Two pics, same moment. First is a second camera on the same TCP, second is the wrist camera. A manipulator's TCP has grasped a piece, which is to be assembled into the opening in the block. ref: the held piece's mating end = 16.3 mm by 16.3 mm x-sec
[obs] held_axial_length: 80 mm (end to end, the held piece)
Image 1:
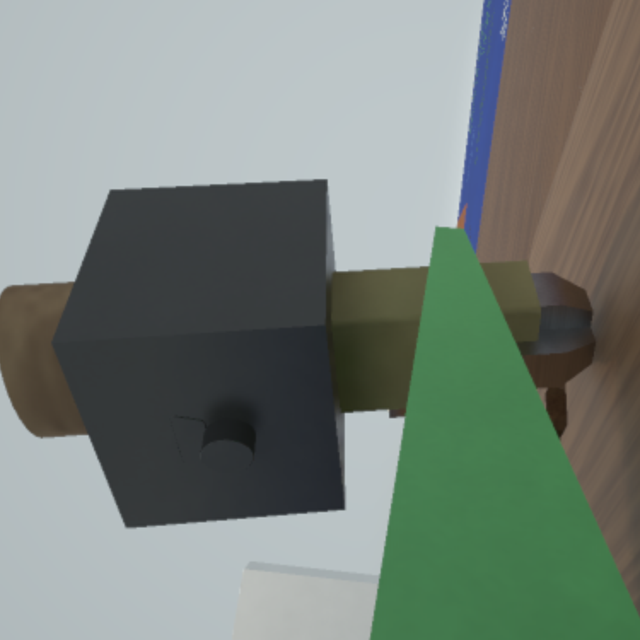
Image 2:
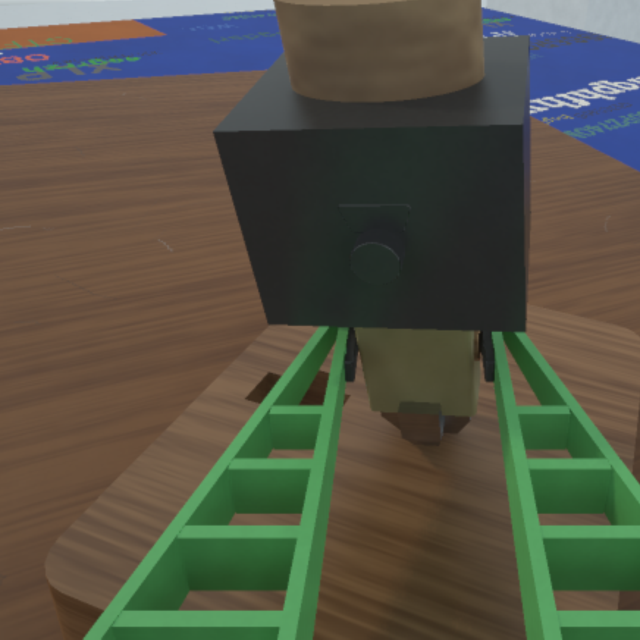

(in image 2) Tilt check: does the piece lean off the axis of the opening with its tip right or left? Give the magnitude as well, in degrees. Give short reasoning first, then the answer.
Tip at (430, 422)
50 mm back along its center line: (400, 192)
If it were straight, that would be at (452, 174)
The difference has a component of 53.0 px left
At about 6.6 px/mm, that's 53.0 / 6.6 = 8.0 mm
Its rear end leans asin(8.0 / 50) = 9° that way, so its tip points right
=> 9° right

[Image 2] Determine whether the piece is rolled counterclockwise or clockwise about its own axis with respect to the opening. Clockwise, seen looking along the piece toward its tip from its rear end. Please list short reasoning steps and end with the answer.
Across its tip, its midline runs from (402, 421) to (458, 424)
Matched to the opening, that would run from (404, 417) to (457, 428)
So it's rolled about 11° counterclockwise
=> Counterclockwise

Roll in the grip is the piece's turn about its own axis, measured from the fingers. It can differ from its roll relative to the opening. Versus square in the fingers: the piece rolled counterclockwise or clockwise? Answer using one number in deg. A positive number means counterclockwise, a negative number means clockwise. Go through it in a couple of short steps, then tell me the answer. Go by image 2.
Across its tip, its midline runs from (402, 421) to (458, 424)
Square in the fingers, that would run from (402, 424) to (458, 420)
So it's rolled about 9° clockwise
=> -9

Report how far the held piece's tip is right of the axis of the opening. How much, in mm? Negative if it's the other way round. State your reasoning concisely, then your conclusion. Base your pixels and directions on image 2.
Tip at (430, 422), opening at (298, 397)
Gap along the axis ≈ 1.6 mm
Pushed straight in, it lands at (430, 428)
Its miss has a component of 132.7 px right
Scale that way ≈ 5.2 px/mm
Offset = 132.7 / 5.2 = 25.5 mm
=> +25.5

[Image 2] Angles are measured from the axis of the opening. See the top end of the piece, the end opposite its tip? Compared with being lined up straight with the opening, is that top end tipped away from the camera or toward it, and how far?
Toward the camera, 6 degrees.

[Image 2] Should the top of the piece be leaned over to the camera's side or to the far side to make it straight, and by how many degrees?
To the far side, 6 degrees.

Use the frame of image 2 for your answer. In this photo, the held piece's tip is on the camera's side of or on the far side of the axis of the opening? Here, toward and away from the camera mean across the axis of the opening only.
Camera's side

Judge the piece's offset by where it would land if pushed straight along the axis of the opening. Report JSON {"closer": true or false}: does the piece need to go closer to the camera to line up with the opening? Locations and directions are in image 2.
{"closer": false}

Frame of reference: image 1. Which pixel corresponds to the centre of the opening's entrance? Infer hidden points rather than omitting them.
(553, 426)

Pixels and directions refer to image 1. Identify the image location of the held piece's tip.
(585, 326)

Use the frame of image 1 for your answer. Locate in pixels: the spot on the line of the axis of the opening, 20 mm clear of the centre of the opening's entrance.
(437, 411)

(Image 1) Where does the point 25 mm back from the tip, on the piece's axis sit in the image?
(417, 338)

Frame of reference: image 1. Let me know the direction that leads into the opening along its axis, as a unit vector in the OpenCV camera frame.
[0.99, 0.14, 0.06]

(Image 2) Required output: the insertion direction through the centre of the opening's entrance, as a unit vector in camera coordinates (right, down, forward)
[-0.06, 0.88, 0.46]

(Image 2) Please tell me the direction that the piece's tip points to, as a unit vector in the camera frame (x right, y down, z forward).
[0.10, 0.82, 0.56]

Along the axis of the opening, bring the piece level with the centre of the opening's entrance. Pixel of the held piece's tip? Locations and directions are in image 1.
(595, 328)
